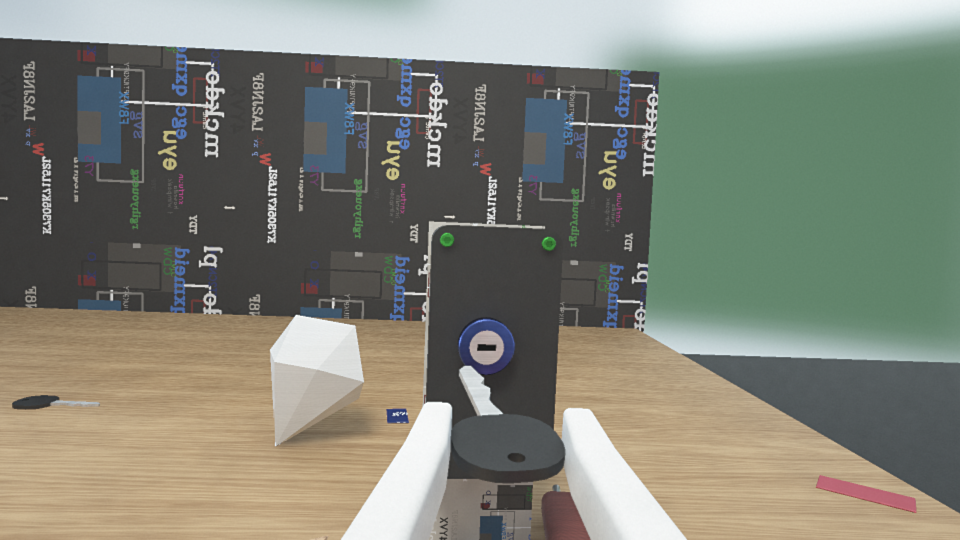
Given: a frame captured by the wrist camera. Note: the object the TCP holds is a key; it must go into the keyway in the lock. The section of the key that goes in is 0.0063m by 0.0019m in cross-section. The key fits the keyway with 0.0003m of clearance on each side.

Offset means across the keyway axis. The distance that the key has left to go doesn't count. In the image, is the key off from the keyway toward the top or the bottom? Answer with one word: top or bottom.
bottom
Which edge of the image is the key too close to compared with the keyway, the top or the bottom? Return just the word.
bottom
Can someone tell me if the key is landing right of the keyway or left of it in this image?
It's landing left of it.
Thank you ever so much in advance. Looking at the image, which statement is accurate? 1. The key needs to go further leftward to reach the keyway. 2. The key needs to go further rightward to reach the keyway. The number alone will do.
2
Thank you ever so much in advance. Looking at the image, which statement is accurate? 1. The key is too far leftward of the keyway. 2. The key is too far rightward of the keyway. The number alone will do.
1
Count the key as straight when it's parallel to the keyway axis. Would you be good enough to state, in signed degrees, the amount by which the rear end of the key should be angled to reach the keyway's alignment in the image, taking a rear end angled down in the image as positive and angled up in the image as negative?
-9°
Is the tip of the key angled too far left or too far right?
Too far left
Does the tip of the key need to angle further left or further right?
Further right
